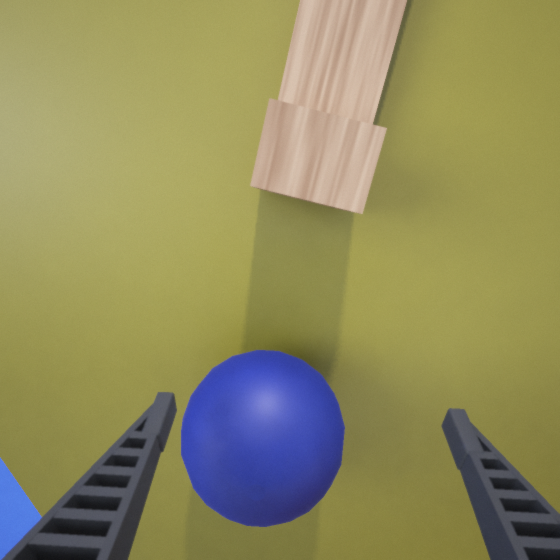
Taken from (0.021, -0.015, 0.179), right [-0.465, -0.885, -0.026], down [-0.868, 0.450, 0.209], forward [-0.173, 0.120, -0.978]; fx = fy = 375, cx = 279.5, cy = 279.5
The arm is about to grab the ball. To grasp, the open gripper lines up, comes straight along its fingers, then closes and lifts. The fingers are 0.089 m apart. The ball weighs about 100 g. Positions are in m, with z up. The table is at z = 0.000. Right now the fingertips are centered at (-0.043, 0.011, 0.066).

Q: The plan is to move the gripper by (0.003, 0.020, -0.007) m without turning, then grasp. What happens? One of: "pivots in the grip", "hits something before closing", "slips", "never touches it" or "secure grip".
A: slips
